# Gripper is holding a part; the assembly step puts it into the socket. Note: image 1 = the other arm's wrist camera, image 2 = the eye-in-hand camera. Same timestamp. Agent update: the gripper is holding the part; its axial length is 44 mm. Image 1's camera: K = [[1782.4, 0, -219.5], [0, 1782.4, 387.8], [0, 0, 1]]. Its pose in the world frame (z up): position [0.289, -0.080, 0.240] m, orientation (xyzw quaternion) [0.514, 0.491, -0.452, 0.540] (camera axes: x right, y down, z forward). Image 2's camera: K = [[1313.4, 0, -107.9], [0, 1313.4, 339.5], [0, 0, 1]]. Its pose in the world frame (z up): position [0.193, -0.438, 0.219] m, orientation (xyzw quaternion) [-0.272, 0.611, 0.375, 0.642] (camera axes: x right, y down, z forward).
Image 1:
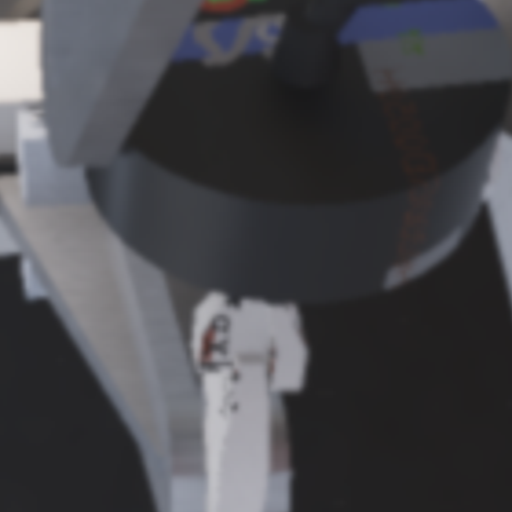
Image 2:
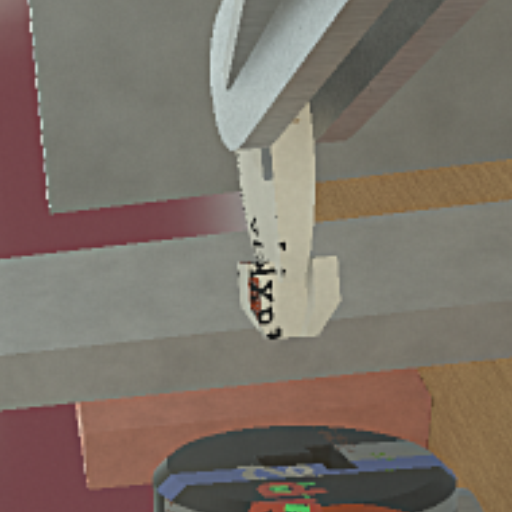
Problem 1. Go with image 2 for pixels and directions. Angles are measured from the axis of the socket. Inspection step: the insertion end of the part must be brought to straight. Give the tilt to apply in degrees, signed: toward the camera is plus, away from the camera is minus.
-6.2°

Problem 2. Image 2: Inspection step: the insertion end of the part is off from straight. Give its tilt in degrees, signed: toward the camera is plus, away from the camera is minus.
6.2°

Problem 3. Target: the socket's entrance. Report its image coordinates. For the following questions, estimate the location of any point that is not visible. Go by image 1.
(286, 178)

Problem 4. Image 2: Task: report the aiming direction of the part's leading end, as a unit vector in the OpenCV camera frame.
[0.11, 0.99, 0.08]

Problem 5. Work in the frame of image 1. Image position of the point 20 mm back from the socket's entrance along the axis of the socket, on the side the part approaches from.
(266, 302)

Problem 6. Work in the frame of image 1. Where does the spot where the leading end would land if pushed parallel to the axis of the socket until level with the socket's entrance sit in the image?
(268, 176)

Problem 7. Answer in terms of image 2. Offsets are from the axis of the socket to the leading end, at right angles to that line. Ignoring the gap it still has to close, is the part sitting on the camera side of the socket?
Yes

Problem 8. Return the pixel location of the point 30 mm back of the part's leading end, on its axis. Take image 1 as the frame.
(228, 468)

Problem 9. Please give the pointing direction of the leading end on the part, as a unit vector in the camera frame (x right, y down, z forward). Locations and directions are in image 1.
[-0.09, -0.71, -0.70]

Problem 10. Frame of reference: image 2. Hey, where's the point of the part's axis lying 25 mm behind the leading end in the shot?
(273, 156)

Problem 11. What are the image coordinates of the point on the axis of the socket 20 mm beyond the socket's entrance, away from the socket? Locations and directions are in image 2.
(299, 321)

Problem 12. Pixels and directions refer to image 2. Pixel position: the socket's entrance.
(302, 459)

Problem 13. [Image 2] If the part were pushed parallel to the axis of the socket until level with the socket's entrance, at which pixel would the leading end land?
(291, 461)

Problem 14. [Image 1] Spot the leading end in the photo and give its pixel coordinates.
(252, 289)

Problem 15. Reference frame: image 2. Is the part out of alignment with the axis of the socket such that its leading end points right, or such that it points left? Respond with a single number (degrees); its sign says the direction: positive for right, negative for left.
+3.2

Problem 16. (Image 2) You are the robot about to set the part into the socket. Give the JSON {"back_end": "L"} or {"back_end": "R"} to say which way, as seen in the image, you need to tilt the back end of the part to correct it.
{"back_end": "R"}

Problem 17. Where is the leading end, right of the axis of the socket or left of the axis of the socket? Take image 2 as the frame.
left

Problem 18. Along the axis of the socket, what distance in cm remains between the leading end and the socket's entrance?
1.81 cm

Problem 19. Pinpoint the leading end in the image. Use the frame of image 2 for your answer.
(288, 336)

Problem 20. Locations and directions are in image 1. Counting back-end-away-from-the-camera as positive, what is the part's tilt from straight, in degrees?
-7.0 degrees
